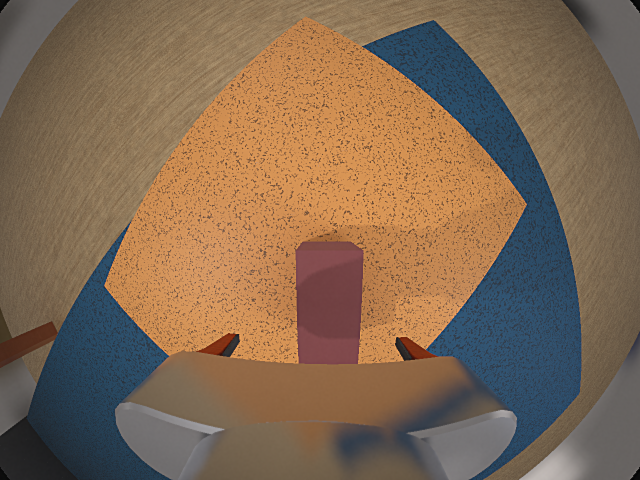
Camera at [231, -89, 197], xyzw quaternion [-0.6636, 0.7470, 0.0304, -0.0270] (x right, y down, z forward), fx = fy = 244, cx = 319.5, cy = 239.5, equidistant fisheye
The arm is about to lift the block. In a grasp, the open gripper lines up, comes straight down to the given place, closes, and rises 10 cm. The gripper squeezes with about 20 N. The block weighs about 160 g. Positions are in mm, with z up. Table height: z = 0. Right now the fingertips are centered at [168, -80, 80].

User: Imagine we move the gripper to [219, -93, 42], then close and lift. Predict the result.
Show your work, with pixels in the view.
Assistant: Open fingertips: [263, 235] and [393, 238]
Their height above the table: 42 mm
Way in: clear.
Between the pads: nothing. They close 3 mm to the side of it.
Answer: The fingers miss it, and close on air.

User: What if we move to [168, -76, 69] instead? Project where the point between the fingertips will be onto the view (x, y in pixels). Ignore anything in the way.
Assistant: [310, 334]

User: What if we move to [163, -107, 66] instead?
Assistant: [364, 332]

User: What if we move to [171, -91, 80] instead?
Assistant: [336, 335]
